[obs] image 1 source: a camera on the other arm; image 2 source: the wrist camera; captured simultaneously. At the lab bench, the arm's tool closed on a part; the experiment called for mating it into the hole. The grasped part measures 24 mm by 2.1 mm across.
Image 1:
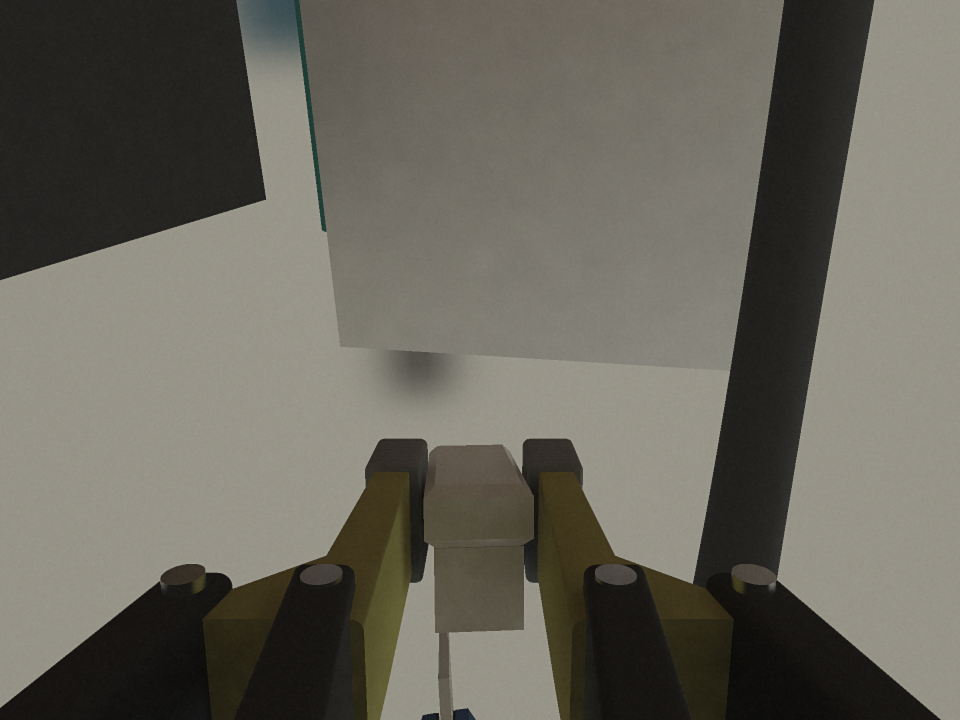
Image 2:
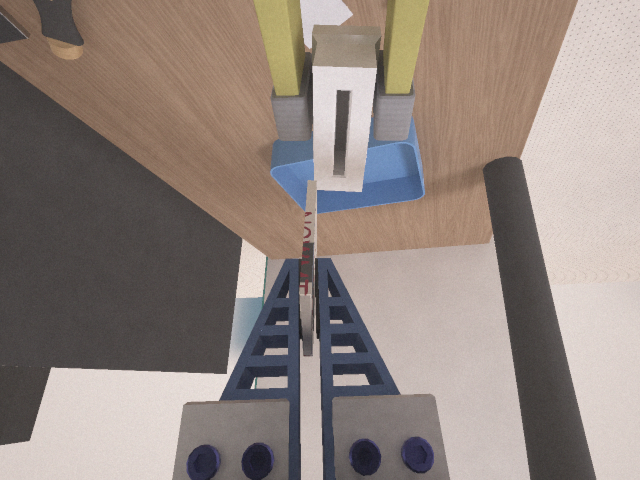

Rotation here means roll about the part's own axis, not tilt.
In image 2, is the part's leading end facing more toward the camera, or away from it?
Away
